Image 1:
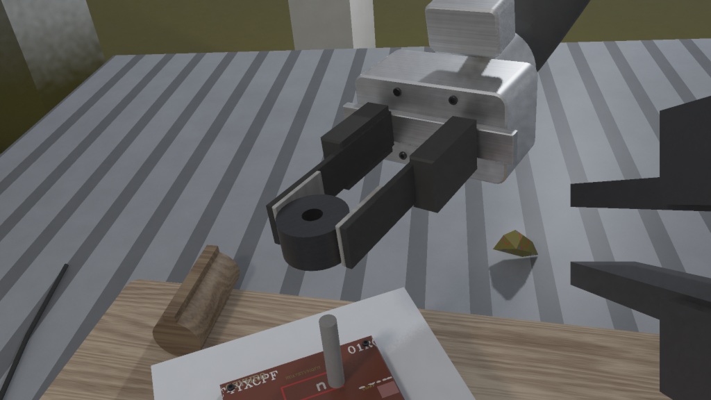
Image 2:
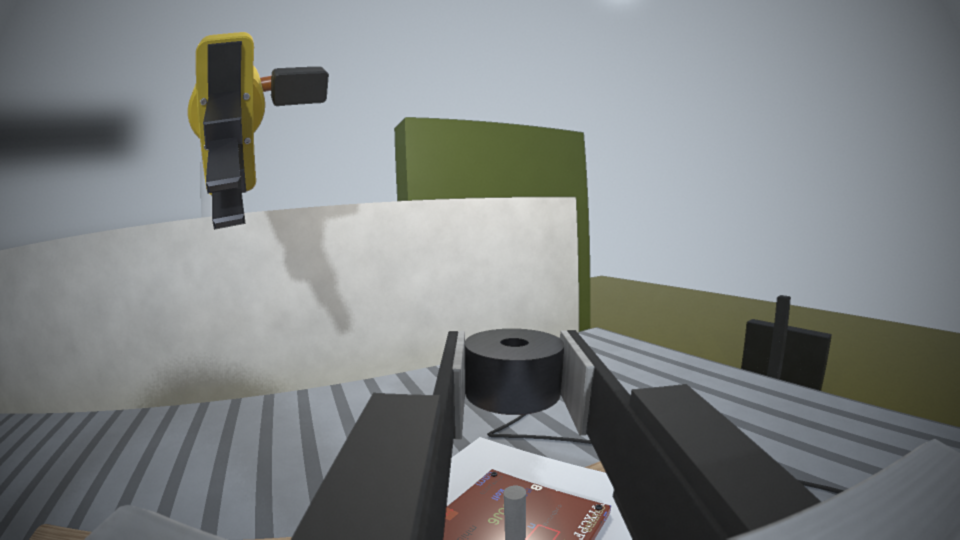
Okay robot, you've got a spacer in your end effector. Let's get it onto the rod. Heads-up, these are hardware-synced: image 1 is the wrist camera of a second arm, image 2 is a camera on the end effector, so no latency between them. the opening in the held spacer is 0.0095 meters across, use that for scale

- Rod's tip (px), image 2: (514, 492)

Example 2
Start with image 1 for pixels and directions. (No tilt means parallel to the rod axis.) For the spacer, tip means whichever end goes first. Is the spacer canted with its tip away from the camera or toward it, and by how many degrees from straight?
Tip toward the camera, 2°
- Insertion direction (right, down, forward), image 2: [0.05, 0.99, 0.13]
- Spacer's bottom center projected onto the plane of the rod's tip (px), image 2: (514, 493)
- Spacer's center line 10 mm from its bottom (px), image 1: (315, 230)
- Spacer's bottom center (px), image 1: (318, 248)
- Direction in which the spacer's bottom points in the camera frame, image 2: [0.00, 0.99, 0.13]
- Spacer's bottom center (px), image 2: (512, 392)
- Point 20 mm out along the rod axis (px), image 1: (323, 291)

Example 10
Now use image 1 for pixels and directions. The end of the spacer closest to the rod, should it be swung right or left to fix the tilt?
It should be swung left.

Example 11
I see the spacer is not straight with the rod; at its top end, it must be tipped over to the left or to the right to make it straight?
It must be tipped to the right.
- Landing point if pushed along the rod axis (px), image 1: (328, 319)
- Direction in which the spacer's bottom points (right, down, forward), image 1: [0.12, 0.83, 0.54]
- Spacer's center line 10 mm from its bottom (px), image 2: (513, 366)

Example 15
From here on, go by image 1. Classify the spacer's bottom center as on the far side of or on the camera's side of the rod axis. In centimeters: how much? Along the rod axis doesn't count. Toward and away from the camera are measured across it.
0.07 cm to the far side
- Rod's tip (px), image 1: (327, 320)
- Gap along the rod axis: 4.57 cm
